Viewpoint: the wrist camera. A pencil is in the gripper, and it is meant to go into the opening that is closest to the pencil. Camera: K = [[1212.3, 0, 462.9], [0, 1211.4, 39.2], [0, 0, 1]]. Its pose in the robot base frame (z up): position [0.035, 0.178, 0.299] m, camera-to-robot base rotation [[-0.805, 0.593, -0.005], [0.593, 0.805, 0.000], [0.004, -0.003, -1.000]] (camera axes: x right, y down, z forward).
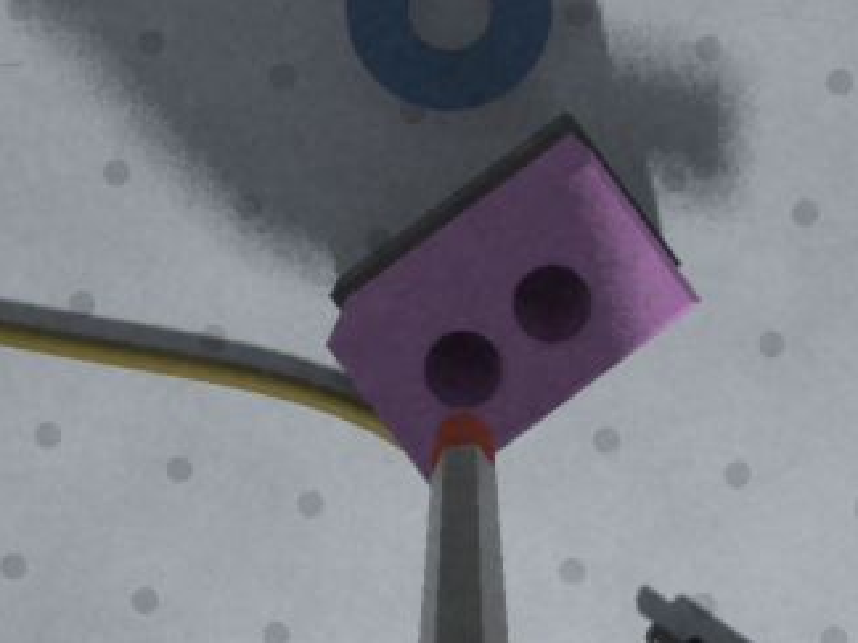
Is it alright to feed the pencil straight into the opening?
Yes. It's lined up and straight, so guide it straight in.

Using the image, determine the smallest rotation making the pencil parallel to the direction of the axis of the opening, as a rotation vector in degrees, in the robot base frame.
[0, 0, 0]

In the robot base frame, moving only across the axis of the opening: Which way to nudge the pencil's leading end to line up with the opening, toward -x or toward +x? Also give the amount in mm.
-x, 0.9 mm

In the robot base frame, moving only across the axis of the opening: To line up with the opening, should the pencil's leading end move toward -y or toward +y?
-y

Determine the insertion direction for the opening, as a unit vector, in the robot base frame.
[0.00, 0.00, -1.00]
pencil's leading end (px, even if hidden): (463, 440)
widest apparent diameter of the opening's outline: 79 px
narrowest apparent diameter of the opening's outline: 78 px
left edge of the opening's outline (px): (423, 371)
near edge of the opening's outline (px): (462, 331)
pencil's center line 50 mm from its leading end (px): (463, 577)
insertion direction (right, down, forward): [0.00, 0.00, 1.00]
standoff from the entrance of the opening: 36.4 mm
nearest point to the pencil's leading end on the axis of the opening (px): (463, 432)
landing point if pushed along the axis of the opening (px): (462, 378)
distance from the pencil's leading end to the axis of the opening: 1.4 mm
